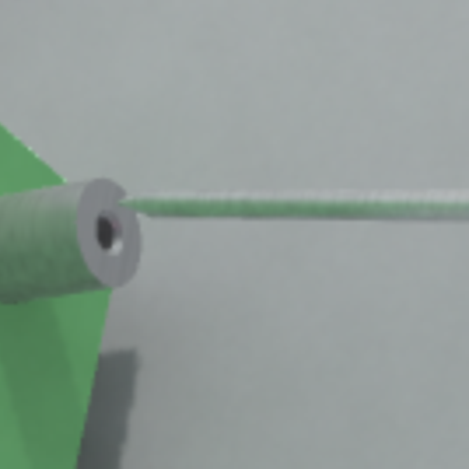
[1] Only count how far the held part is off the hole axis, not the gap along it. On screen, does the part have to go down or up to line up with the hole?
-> Down
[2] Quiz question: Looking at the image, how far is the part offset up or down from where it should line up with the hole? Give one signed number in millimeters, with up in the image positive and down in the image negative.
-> +1.8 mm
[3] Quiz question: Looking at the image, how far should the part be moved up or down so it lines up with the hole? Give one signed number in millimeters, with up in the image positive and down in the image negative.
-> -1.8 mm
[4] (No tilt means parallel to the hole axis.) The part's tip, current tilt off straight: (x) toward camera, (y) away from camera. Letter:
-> y
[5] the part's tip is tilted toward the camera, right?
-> no
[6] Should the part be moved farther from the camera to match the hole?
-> Yes
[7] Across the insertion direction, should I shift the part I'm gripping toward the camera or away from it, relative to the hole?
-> I should shift it away from the camera.
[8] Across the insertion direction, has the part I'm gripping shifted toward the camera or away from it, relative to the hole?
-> It has shifted toward the camera.
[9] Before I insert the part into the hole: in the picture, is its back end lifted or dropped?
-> Dropped
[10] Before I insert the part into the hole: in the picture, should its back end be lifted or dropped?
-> Lifted
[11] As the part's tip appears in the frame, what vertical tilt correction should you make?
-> Tip tilted down
